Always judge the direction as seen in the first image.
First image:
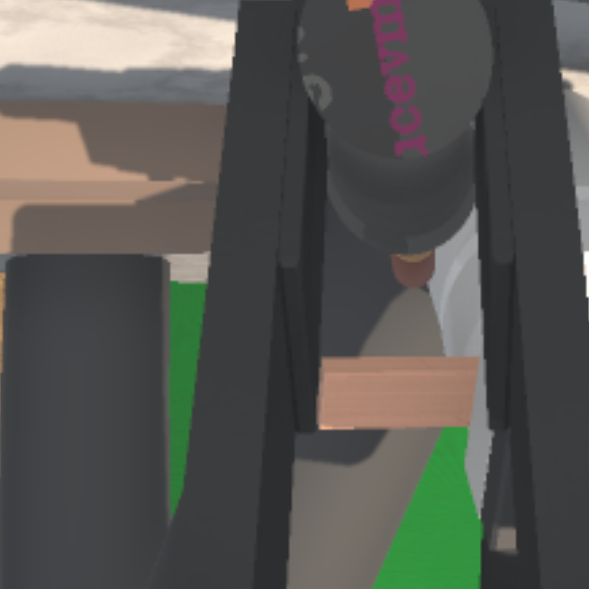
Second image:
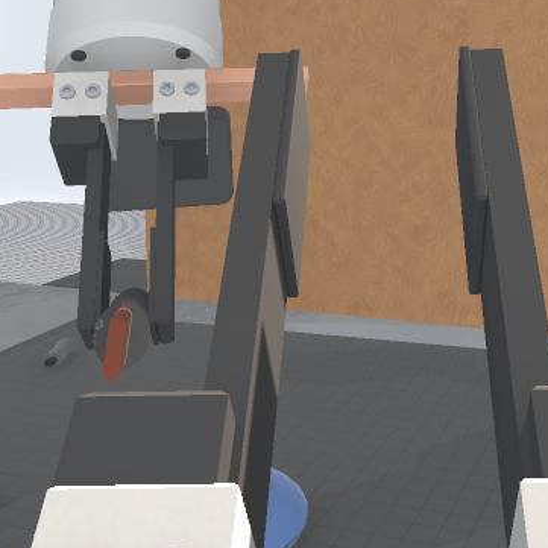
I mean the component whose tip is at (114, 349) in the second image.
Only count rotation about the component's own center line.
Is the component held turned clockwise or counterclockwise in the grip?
counterclockwise
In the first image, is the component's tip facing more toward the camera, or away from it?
away
